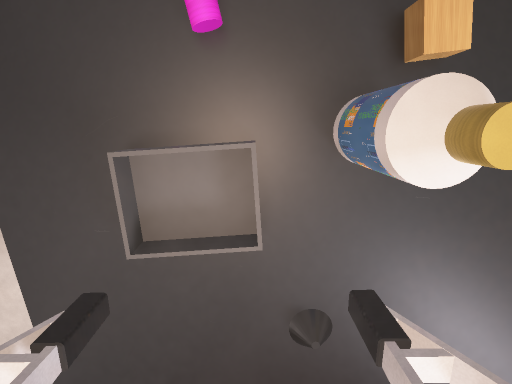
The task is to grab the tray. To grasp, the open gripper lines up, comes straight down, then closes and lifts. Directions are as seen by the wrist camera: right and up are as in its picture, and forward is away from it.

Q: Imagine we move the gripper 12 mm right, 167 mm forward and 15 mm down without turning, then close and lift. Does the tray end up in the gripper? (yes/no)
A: no

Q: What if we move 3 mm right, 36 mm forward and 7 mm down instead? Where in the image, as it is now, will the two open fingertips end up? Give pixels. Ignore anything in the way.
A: (149, 289) and (331, 287)

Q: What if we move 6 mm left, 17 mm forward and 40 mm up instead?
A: (114, 203) and (323, 201)

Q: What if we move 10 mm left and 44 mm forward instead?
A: (132, 272) and (304, 270)

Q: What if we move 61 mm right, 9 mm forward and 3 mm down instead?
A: (260, 302) and (480, 299)

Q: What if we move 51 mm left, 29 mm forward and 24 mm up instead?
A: (37, 234) and (229, 232)

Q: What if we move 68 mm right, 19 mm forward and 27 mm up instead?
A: (274, 230) and (477, 229)

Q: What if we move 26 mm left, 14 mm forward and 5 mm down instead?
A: (69, 302) and (282, 300)
